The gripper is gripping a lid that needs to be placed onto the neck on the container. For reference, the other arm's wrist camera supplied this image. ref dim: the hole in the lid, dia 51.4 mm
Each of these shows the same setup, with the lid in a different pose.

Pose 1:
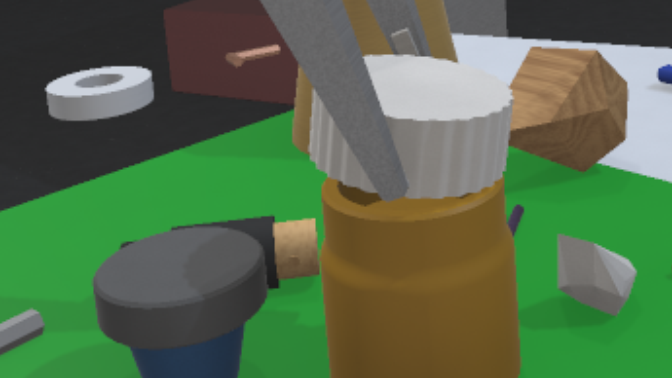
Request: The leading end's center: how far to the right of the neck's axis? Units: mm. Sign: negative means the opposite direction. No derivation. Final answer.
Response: -1
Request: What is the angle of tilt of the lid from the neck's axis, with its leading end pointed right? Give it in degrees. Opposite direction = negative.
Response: -9
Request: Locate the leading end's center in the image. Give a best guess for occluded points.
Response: [407, 155]

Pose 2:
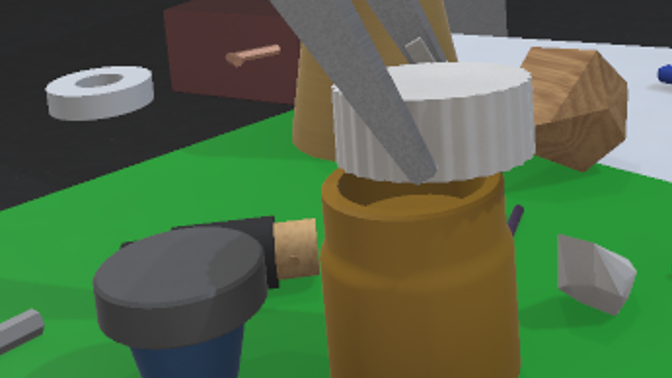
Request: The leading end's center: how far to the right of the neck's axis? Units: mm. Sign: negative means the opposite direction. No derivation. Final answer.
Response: +7
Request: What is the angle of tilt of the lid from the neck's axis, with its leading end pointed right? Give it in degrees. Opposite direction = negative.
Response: -1
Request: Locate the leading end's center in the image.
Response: [435, 154]

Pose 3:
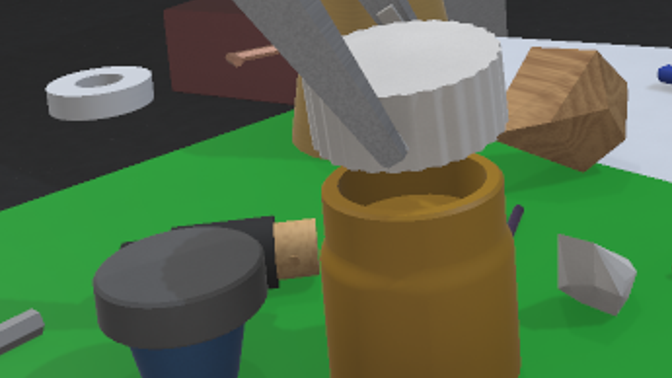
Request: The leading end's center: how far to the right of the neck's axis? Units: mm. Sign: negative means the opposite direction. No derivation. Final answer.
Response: +1
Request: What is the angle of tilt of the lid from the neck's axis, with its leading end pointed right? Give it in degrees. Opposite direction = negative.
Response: +3
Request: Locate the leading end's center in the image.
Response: [410, 125]

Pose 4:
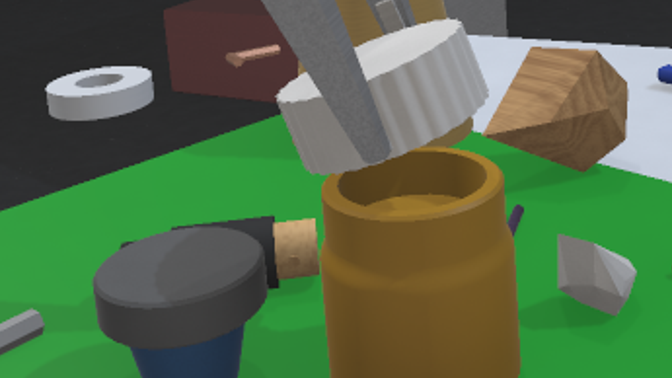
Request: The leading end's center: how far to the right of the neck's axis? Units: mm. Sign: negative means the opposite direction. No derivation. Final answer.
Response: -3
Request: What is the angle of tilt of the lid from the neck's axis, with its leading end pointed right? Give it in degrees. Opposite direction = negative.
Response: +18
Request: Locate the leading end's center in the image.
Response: [396, 127]

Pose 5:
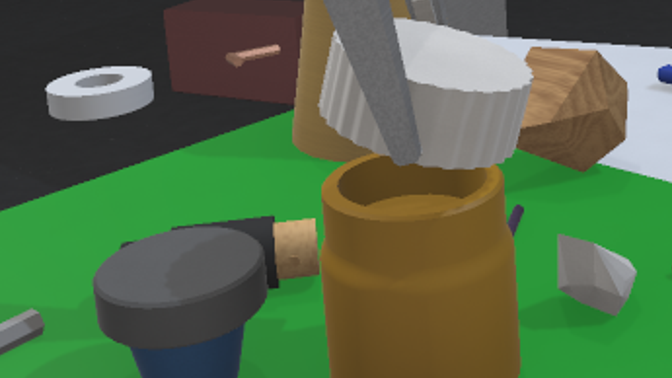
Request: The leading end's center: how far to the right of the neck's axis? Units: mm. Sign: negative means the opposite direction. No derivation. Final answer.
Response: +3
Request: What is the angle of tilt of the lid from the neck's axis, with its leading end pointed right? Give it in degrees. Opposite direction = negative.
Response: -16
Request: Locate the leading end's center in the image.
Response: [417, 123]

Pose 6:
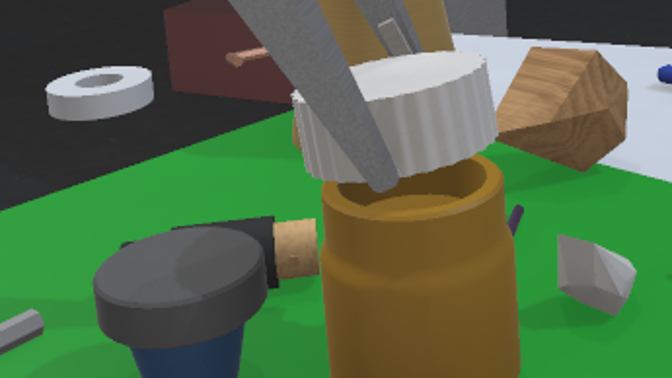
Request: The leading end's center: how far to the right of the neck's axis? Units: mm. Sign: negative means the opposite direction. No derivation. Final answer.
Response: -2
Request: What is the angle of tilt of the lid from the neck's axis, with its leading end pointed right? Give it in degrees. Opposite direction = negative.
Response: +6
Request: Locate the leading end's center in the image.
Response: [402, 147]

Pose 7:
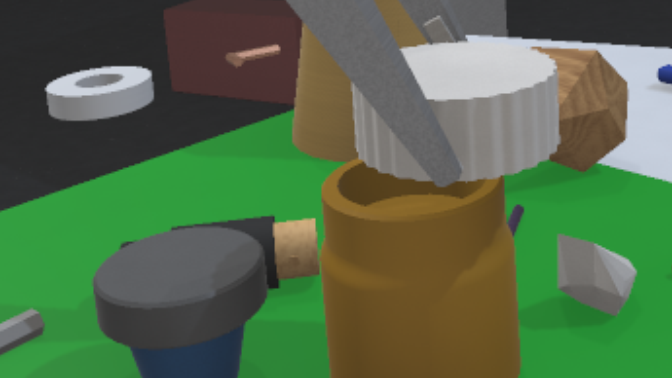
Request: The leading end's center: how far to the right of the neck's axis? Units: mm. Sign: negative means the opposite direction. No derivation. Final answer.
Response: +13
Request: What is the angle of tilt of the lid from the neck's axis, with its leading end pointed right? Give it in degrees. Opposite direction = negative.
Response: -1
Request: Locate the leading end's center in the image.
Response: [457, 142]

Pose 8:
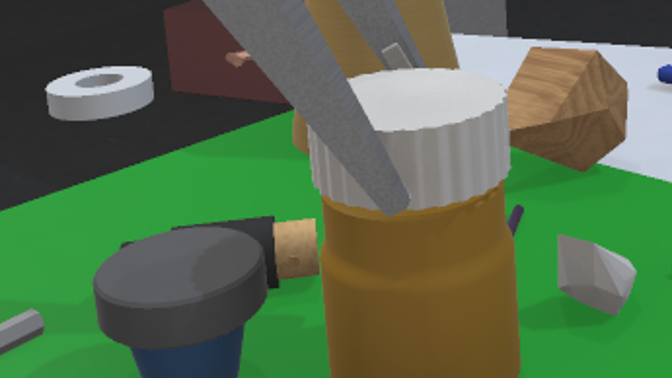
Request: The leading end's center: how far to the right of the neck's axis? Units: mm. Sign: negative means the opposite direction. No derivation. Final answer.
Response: 0
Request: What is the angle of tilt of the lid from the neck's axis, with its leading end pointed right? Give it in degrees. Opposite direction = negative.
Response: 0
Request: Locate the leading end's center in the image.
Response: [411, 169]
